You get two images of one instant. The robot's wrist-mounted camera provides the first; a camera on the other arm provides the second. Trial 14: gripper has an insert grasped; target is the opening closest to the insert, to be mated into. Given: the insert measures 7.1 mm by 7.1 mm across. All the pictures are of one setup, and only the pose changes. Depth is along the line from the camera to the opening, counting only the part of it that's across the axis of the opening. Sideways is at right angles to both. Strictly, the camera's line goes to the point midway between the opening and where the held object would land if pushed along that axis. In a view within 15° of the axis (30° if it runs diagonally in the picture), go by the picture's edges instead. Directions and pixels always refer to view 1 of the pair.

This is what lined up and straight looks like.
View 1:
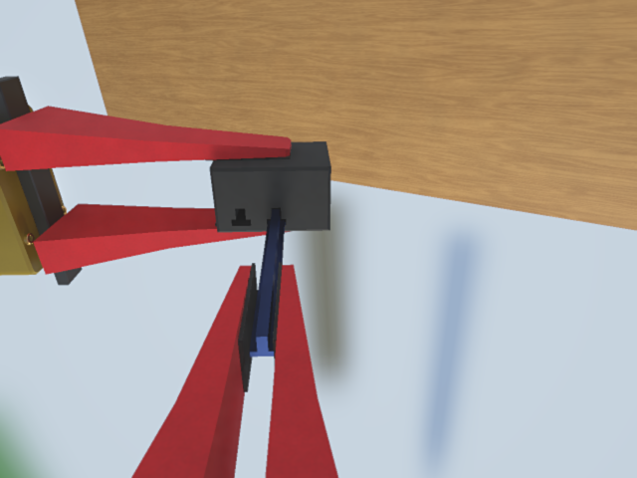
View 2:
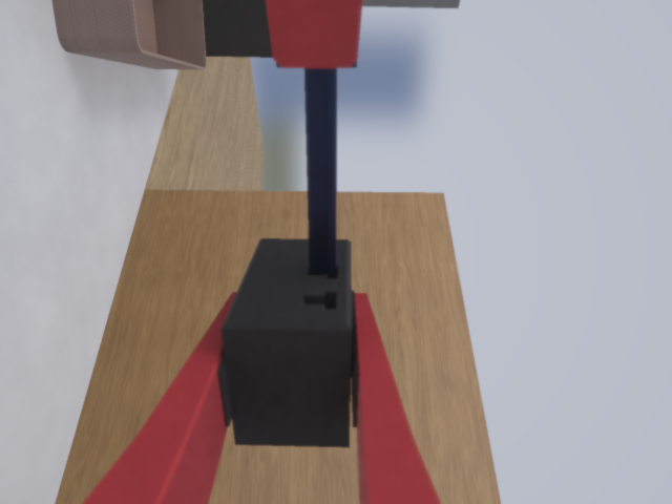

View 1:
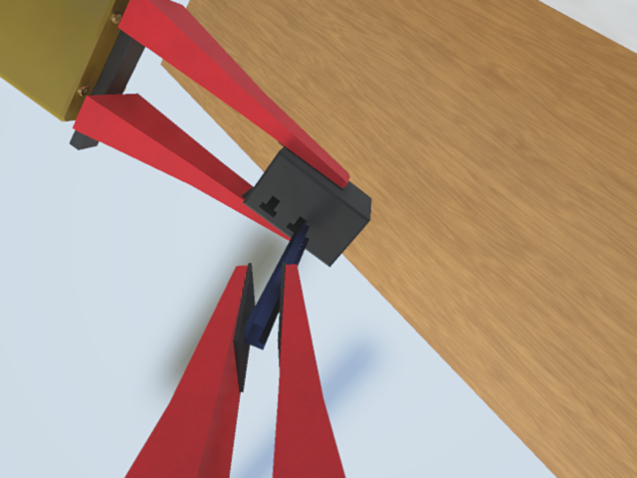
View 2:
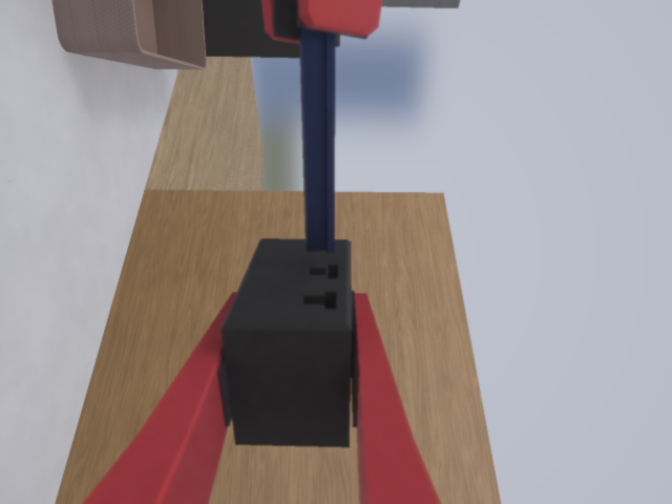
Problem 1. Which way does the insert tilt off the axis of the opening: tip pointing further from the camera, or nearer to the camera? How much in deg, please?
0°
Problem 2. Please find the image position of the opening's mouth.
(298, 225)
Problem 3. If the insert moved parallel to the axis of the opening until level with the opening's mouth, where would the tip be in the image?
(305, 227)
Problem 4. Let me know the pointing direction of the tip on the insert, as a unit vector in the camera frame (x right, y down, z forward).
[0.13, -0.36, 0.93]
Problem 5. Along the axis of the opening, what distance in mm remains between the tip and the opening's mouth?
5.4 mm

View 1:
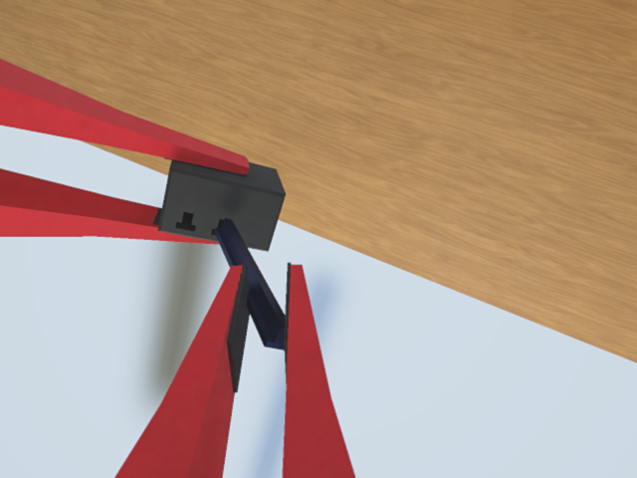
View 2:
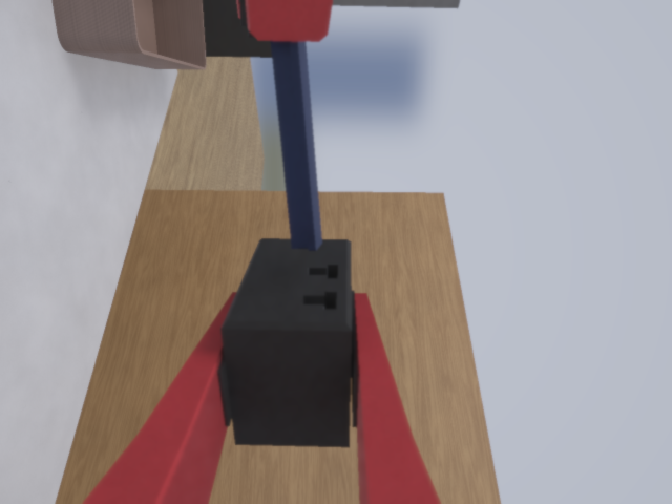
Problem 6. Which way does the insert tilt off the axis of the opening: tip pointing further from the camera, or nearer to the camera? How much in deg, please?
further, 2°
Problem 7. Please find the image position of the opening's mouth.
(222, 228)
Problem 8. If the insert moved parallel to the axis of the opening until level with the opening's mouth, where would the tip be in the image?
(225, 219)
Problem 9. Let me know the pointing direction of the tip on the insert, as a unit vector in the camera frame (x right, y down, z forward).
[-0.37, -0.40, 0.84]
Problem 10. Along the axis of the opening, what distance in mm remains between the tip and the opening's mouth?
6.9 mm

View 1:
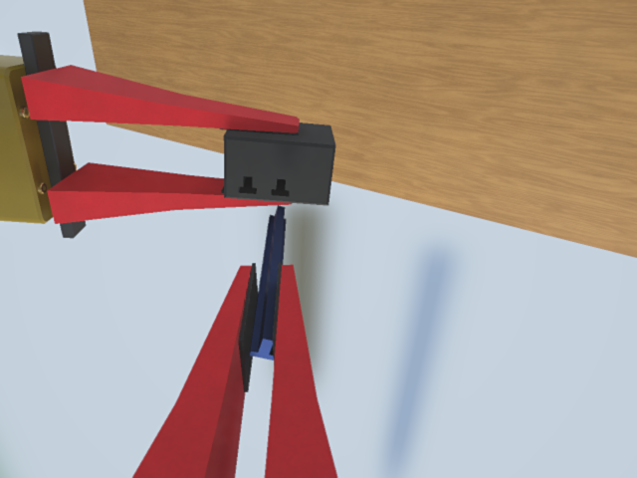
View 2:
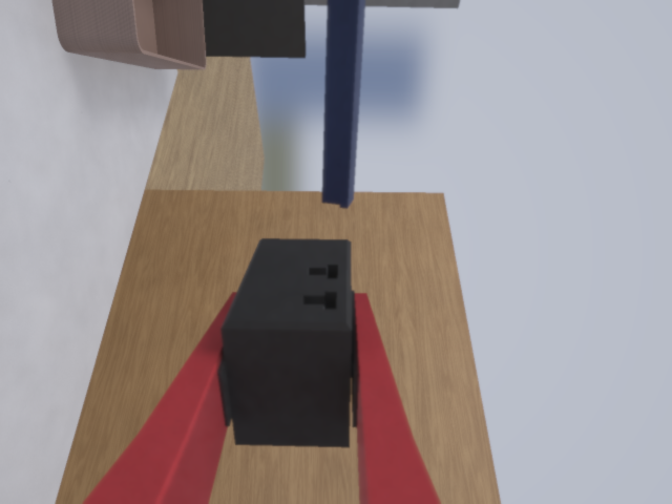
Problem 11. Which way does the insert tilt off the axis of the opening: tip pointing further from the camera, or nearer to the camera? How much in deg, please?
nearer, 2°
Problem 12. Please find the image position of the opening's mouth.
(280, 187)
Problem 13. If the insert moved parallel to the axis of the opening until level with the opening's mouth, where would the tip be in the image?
(280, 195)
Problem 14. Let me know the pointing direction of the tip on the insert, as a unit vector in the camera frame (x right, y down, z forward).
[-0.03, -0.51, 0.86]
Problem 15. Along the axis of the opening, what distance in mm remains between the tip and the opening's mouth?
19.2 mm
